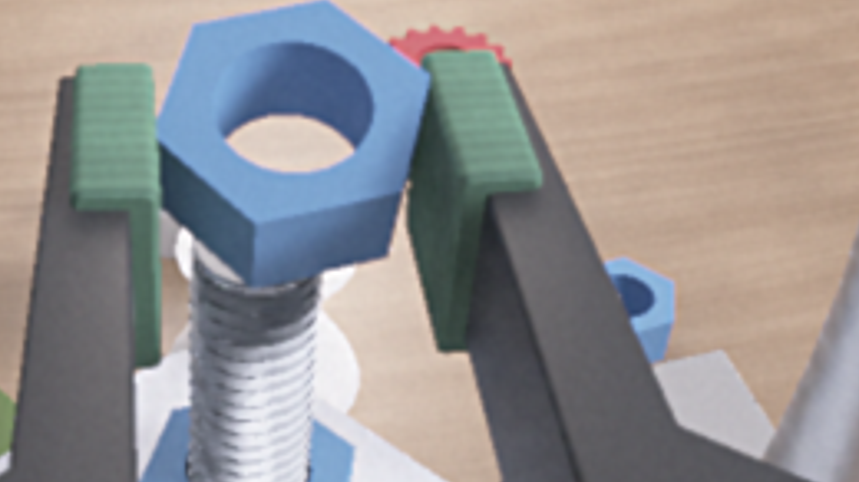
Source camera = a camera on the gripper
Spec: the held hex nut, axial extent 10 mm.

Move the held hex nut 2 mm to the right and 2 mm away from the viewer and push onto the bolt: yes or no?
No. That move goes the wrong way. Tilt the held hex nut's upper end 19° away from the viewer, pivoting on its leading end. Shift the held hex nut 2 mm to the left and 2 mm away from the viewer. Then push it straight on.
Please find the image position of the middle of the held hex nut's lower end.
[287, 177]
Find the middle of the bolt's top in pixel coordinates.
[258, 242]
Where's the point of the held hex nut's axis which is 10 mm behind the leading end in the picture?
[293, 106]
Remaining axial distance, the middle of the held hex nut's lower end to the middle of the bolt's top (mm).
9 mm
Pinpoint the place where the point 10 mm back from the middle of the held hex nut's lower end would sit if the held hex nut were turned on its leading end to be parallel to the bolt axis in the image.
[292, 76]
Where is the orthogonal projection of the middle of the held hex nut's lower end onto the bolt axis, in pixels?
[261, 163]
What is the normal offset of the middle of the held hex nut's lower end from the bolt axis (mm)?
3
